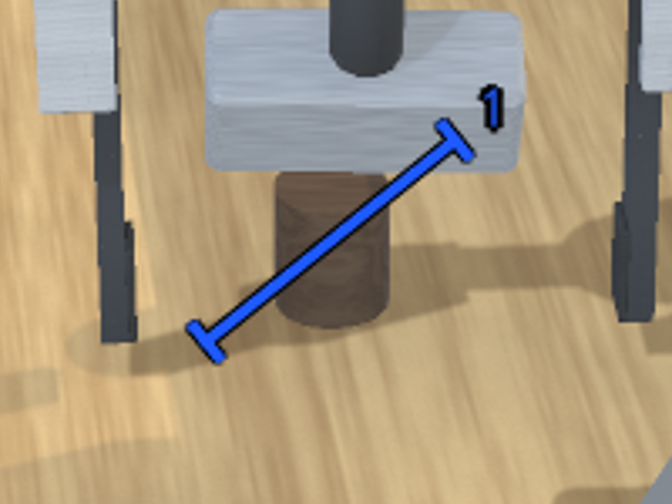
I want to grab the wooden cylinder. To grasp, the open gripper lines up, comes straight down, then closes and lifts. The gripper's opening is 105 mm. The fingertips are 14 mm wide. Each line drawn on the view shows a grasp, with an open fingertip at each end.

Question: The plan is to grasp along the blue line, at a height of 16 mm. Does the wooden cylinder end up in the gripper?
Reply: Yes.
